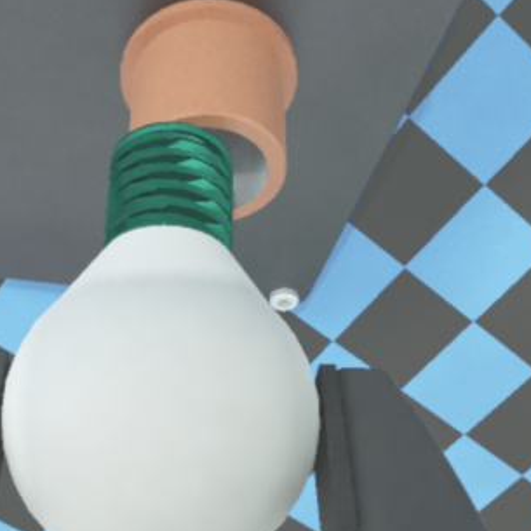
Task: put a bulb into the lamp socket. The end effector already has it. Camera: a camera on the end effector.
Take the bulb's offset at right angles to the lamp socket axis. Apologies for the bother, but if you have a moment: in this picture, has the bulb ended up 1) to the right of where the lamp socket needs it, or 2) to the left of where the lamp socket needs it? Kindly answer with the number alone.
2
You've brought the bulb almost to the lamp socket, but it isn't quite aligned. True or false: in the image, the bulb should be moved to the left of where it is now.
False
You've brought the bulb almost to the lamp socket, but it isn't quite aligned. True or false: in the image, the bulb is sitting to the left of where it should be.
True
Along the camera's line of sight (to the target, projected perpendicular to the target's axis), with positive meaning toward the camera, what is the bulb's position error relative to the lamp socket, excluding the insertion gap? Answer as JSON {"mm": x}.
{"mm": 7.3}
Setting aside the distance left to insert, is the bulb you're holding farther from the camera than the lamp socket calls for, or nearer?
Nearer
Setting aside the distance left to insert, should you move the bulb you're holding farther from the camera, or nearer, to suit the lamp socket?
Farther
